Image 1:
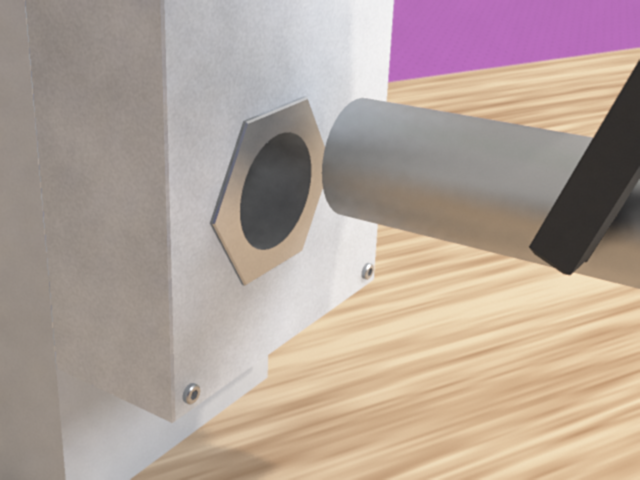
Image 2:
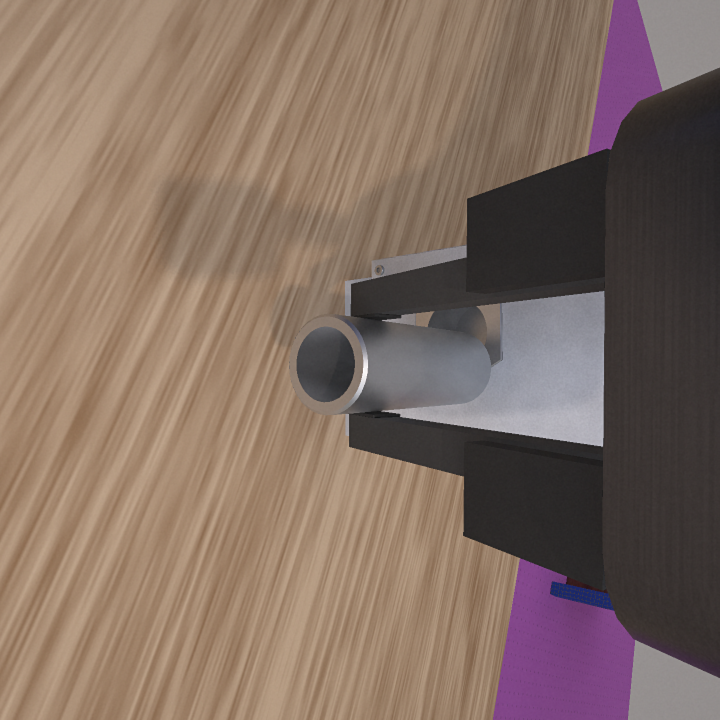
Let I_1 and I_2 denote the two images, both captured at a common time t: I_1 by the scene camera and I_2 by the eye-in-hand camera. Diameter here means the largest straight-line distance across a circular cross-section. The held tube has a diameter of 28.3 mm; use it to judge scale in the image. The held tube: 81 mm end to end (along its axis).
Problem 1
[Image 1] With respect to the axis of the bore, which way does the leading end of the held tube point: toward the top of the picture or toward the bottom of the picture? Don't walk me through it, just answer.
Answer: down

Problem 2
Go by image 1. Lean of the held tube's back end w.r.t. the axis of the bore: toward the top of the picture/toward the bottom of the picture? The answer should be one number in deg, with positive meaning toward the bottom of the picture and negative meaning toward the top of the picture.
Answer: -3
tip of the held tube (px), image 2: [457, 367]
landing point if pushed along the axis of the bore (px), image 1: [313, 145]
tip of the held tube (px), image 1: [355, 157]
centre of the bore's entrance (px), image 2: [455, 332]

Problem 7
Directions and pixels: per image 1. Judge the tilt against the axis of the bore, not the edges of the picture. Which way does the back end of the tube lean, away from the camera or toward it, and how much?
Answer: Toward the camera, 2 degrees.

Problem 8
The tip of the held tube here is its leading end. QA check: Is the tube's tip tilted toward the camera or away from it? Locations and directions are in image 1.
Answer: The tip is tilted 2° away from the camera.

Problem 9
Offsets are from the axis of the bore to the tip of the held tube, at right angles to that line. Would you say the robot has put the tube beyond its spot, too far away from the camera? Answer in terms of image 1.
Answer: Yes
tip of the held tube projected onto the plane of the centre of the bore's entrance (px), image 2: [471, 368]
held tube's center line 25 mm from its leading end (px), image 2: [425, 367]
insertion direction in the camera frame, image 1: [-0.83, -0.27, 0.49]
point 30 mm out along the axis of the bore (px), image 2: [415, 328]
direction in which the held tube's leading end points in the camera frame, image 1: [-0.83, -0.22, 0.52]
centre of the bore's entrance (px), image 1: [277, 191]
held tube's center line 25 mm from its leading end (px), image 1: [449, 177]
